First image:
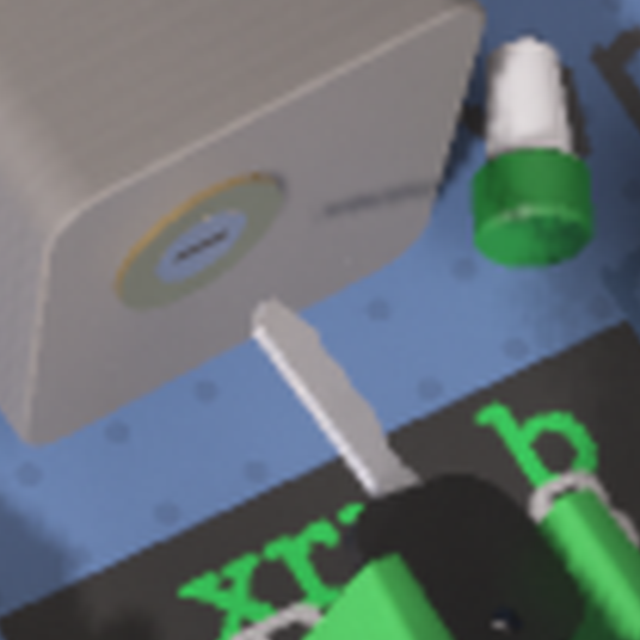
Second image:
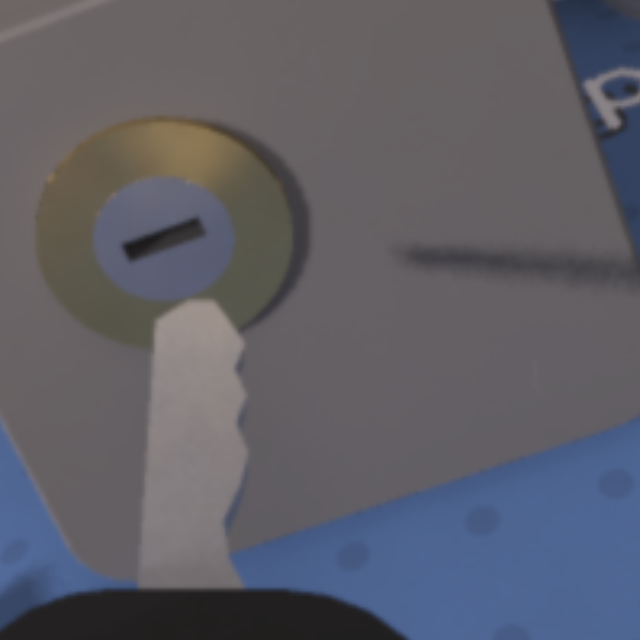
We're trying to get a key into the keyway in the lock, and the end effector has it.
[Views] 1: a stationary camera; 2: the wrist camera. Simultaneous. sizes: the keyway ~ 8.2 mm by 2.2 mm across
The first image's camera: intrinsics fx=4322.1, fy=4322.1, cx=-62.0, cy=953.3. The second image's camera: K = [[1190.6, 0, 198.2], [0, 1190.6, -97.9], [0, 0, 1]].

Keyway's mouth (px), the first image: (200, 246)
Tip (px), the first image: (265, 305)
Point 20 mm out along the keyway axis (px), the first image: (284, 363)
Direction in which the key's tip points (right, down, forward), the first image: [-0.52, -0.79, 0.32]
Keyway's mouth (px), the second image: (163, 239)
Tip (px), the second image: (200, 310)
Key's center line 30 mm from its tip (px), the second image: (199, 578)
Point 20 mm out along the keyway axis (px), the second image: (159, 374)
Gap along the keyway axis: 11.0 mm
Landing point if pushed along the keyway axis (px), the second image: (199, 241)
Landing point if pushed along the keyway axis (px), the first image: (219, 241)
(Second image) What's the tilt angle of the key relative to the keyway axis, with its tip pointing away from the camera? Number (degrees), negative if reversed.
2.1
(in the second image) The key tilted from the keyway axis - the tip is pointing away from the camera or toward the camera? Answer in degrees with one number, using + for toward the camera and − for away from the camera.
-2.1
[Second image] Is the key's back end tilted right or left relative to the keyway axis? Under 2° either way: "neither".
neither
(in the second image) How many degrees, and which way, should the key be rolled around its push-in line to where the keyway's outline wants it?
21.9° counterclockwise.
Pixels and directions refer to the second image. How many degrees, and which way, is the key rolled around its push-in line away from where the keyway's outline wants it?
21.9° clockwise.
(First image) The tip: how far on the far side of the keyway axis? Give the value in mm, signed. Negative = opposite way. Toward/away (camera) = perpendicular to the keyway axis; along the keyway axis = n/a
2.6
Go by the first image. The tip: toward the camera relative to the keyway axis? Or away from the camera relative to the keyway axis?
Away
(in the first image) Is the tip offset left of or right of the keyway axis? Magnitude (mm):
Right, 2.4 mm
